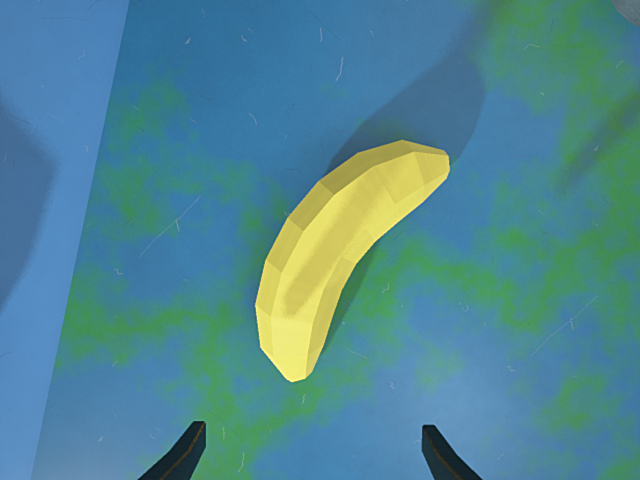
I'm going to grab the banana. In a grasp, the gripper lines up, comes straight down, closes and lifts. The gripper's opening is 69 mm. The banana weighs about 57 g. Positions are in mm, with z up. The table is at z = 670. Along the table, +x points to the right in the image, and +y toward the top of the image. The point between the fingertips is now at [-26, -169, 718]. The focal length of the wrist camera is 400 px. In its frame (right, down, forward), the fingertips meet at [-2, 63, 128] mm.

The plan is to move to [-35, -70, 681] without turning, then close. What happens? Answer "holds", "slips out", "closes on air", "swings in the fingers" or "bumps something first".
bumps something first

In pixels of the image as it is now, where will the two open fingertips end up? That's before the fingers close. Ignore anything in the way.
[204, 141] and [379, 144]

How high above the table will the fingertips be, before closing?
11 mm

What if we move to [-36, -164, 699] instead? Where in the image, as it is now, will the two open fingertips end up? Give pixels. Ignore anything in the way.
[192, 392] and [381, 395]
